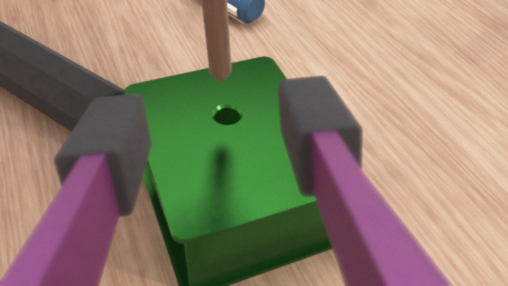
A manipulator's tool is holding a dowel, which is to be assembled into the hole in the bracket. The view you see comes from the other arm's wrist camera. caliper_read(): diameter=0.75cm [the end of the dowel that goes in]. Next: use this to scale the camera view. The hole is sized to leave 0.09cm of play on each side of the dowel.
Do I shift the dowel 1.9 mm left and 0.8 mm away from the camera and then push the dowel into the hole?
No. That move goes the wrong way. Swing the dowel's top 3° right and 4° away from the camera, pivoting on its tip. Move the dowel 1.9 mm right and 0.8 mm away from the camera. Then slide it straight in.
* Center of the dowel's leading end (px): [221, 80]
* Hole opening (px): [227, 114]
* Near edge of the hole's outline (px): [227, 123]
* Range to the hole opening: 17.7 cm
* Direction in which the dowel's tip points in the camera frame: [0.01, 0.64, 0.77]
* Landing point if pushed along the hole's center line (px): [221, 116]
